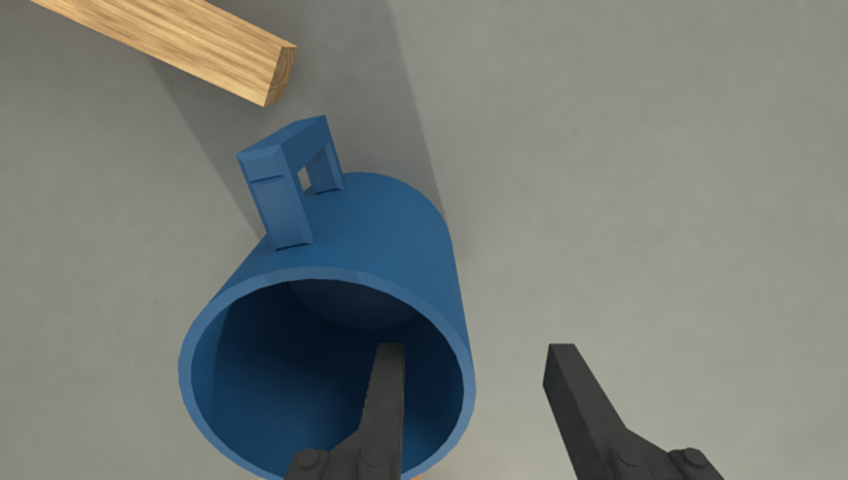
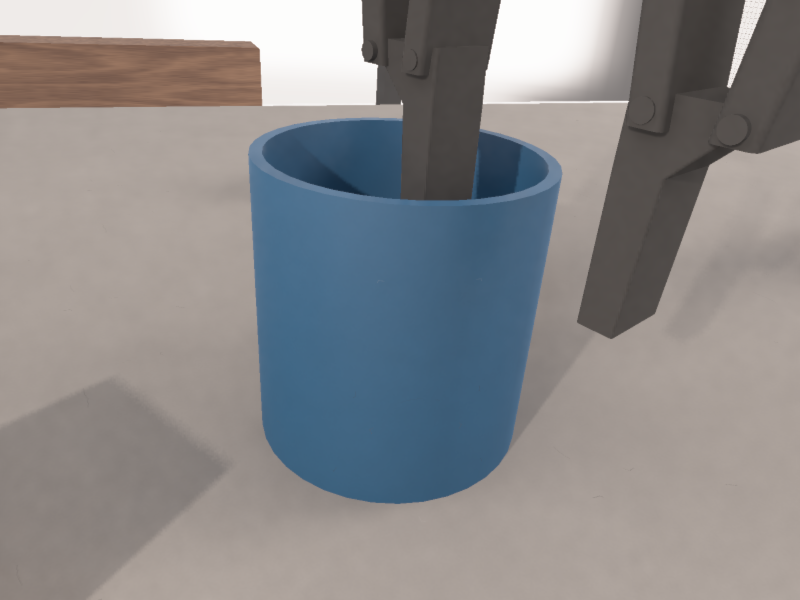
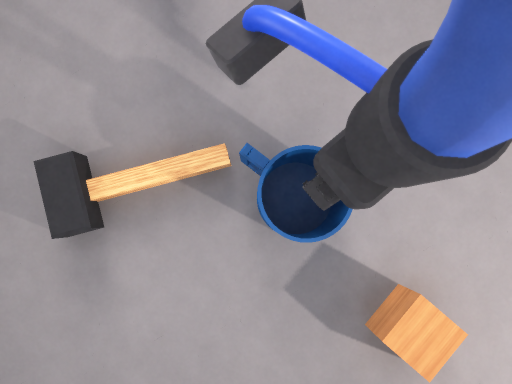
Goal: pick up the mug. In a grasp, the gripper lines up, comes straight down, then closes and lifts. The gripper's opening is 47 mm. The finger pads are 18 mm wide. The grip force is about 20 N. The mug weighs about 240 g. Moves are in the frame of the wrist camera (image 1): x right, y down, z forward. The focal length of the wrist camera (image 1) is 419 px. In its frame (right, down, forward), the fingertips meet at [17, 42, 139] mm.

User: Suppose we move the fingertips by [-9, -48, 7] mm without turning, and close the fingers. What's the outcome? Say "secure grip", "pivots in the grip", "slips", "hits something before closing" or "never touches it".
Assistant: hits something before closing

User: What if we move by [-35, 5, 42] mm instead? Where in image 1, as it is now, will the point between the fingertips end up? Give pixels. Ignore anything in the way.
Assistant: [381, 348]

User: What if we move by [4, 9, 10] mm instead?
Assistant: [481, 381]

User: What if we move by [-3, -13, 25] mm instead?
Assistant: [459, 314]

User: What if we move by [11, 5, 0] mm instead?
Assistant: [508, 381]

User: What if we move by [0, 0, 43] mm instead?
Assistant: [463, 335]

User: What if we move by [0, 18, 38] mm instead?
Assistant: [464, 380]

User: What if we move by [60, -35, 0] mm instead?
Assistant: [654, 259]
